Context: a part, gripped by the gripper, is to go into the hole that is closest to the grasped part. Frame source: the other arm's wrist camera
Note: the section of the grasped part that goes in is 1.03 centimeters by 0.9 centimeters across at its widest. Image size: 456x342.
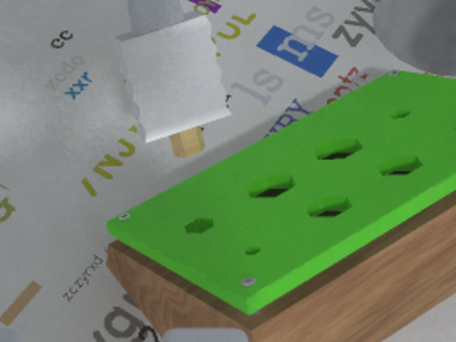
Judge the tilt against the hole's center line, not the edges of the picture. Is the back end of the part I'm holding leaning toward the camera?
No.
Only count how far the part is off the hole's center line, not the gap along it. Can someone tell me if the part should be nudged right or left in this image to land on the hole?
It should be nudged left.
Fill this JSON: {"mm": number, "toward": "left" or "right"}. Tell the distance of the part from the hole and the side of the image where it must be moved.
{"mm": 3.0, "toward": "left"}
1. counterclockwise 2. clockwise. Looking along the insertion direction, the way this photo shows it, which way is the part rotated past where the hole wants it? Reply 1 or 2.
2
